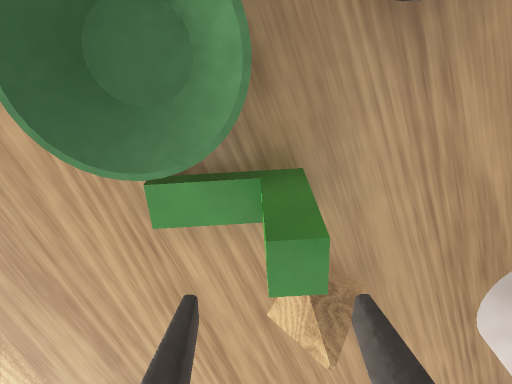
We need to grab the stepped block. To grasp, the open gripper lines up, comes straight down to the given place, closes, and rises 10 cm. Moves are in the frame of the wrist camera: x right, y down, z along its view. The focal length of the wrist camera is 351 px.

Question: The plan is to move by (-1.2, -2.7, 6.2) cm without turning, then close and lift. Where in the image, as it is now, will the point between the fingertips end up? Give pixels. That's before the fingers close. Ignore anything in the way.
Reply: (245, 215)

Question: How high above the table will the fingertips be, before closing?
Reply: 2.3 cm

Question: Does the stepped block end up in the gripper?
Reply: No

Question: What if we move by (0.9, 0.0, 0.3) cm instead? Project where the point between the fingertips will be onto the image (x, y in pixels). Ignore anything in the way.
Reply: (302, 305)

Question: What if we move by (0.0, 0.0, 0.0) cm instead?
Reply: (276, 308)
